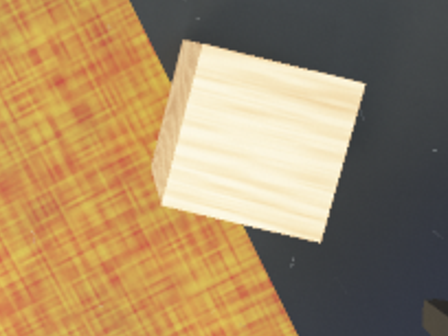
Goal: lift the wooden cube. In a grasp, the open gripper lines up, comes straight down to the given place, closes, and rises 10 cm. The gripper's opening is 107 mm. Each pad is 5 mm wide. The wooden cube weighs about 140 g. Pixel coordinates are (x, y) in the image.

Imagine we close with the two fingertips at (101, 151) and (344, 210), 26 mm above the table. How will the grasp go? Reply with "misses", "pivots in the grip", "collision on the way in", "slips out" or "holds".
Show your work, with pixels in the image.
Way in: clear.
The fingers overlap it by 35 mm from their tips.
Width at the pads: 60 mm
Once gripped, the pads press on it head-on.
Weight: about 140 g
Center of mass: (244, 130), 24 mm horizontally from the middle of where it's gripped
The pads can hold that.
Answer: holds
